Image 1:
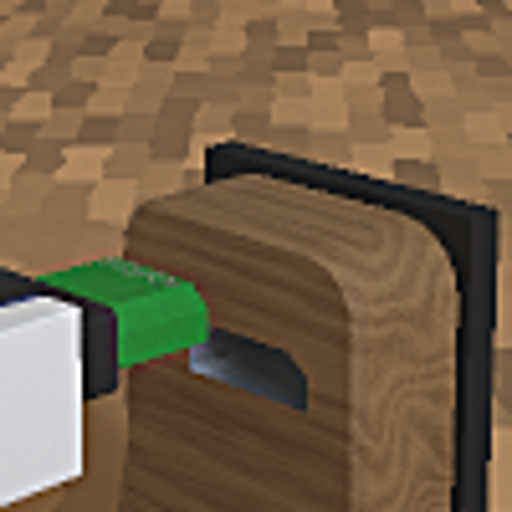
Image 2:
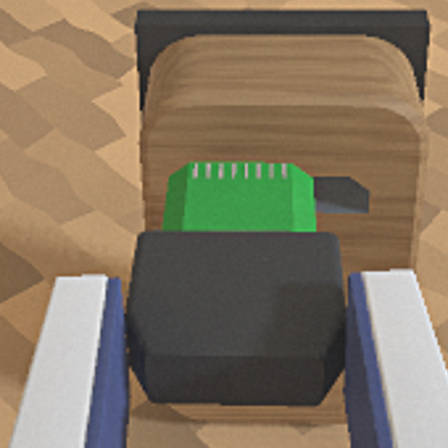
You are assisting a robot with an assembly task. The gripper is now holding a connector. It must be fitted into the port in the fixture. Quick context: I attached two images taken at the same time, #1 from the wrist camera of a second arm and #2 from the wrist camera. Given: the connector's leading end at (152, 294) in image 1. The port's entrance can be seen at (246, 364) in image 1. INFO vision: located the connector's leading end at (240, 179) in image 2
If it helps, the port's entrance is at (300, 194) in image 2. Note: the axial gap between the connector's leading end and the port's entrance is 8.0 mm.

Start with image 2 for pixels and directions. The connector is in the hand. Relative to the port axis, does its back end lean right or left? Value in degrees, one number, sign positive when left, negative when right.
0

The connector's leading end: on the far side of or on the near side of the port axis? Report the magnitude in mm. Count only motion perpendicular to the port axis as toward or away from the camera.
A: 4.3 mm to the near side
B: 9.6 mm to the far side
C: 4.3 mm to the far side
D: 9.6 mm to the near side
D

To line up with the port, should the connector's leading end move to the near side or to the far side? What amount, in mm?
9.6 mm to the far side
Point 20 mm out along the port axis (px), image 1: (134, 403)
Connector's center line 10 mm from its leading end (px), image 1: (95, 311)
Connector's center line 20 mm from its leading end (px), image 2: (237, 273)
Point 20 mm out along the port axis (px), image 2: (305, 282)
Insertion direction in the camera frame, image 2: [0.04, -0.48, 0.88]
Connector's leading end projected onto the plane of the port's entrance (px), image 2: (241, 148)
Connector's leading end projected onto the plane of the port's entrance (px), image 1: (196, 281)
